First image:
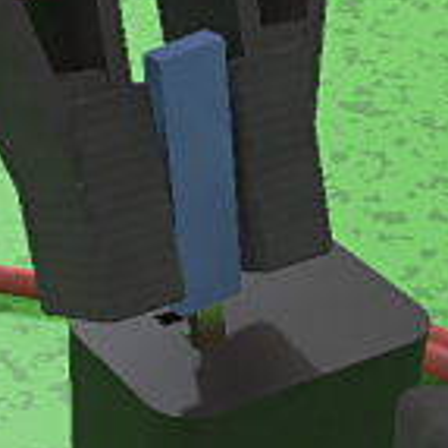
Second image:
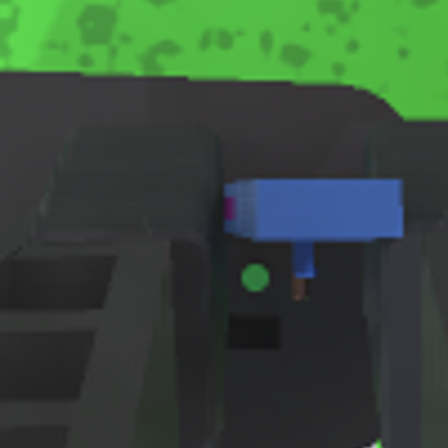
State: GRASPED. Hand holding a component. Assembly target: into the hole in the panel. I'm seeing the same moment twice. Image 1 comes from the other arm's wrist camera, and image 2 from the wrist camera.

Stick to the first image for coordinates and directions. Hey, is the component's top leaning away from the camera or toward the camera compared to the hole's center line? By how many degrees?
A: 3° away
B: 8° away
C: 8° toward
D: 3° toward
A

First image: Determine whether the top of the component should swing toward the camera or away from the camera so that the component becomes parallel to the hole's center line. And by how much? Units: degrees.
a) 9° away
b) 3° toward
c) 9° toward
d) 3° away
b

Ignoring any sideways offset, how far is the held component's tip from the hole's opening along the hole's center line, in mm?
1.8 mm

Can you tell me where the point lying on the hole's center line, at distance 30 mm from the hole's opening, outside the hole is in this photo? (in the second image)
(266, 314)

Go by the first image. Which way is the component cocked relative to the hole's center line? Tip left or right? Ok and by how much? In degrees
Right, 6°

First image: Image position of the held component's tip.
(208, 344)

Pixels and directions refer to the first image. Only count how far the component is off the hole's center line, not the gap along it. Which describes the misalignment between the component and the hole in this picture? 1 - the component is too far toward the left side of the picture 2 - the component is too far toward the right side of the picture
2

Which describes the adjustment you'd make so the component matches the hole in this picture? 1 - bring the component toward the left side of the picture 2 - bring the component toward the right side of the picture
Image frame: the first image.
1

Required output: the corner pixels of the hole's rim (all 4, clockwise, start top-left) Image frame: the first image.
(152, 316), (181, 307), (193, 317), (164, 327)

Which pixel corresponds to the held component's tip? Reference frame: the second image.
(270, 207)

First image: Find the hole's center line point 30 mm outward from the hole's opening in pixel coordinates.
(177, 89)

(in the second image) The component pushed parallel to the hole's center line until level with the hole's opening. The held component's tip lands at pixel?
(269, 209)

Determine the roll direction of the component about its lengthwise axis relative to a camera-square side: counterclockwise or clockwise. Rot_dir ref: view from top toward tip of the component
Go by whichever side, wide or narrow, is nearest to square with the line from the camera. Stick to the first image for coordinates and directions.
Counterclockwise

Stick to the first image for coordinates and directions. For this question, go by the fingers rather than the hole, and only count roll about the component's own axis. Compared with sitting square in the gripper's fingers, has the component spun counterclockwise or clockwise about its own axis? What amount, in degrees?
Clockwise, 1°

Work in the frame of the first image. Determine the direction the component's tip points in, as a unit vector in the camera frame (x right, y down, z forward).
[0.13, 0.79, 0.60]

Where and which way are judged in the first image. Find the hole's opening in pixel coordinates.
(172, 316)

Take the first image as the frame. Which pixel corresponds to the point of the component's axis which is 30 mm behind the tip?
(188, 104)

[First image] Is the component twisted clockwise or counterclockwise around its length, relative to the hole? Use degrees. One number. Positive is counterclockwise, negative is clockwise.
+3

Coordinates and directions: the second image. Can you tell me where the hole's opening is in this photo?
(253, 332)

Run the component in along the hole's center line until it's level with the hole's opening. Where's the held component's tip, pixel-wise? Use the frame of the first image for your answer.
(208, 357)

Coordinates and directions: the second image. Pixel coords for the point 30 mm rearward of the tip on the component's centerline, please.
(316, 208)

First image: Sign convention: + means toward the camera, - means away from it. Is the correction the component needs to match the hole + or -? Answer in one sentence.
The correction is -.

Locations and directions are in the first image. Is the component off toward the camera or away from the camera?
toward the camera

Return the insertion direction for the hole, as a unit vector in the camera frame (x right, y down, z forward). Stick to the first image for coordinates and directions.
[0.02, 0.76, 0.65]

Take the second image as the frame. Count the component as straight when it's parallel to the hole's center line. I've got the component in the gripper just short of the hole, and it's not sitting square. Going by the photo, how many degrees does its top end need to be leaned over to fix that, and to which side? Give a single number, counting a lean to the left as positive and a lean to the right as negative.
3°

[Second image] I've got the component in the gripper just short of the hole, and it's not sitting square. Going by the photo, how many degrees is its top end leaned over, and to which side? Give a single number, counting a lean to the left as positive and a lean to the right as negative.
-3°
